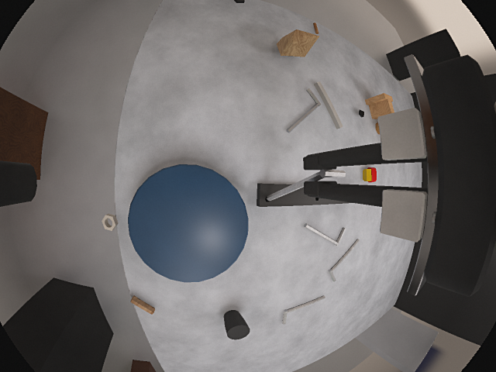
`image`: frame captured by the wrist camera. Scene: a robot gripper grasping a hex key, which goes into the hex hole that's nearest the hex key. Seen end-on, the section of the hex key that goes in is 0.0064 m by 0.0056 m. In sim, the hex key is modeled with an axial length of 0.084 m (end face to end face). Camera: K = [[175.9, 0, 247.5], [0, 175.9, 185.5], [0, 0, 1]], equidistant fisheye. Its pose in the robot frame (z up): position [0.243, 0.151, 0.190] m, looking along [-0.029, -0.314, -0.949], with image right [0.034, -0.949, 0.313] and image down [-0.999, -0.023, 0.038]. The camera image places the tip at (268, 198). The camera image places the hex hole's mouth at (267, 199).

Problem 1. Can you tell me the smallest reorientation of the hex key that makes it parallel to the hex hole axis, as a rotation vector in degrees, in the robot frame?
[-9, -20, 0]
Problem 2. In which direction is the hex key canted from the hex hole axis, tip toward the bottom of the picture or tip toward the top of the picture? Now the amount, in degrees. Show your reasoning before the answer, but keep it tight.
Tip at (268, 198)
50 mm back along its center line: (299, 185)
If it were straight, that would be at (293, 204)
The difference has a component of 20.5 px toward the top of the picture
At about 1.14 px/mm, that's 20.5 / 1.14 = 18.0 mm
Its rear end leans asin(18.0 / 50) = 21° that way, so its tip points toward the bottom of the picture
Final answer: Down, 21°
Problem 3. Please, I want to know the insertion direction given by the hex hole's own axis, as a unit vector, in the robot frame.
[0.00, 0.00, -1.00]
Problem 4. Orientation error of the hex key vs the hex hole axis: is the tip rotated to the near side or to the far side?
Near side
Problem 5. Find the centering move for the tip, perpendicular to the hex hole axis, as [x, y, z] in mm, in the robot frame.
[-1.3, 0.2, 0.0]
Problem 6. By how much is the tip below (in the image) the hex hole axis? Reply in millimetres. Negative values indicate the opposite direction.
-1.3
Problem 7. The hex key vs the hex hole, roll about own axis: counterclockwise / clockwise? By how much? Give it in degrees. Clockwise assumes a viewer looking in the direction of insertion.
Can't tell exactly from this view: somewhere between 22° clockwise and 24° counterclockwise. I'd look again from closer, or from another side.
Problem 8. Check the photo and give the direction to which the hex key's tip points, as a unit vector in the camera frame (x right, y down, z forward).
[-0.45, 0.30, 0.84]
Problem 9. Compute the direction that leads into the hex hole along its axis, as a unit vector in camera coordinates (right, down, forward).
[-0.31, -0.04, 0.95]
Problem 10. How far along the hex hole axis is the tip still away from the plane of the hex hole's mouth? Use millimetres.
Unclear at this size: about 0 to 6 mm. A closer look would help.
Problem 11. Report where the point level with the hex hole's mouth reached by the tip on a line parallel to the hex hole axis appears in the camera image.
(267, 198)
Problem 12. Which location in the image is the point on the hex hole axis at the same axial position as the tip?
(268, 199)
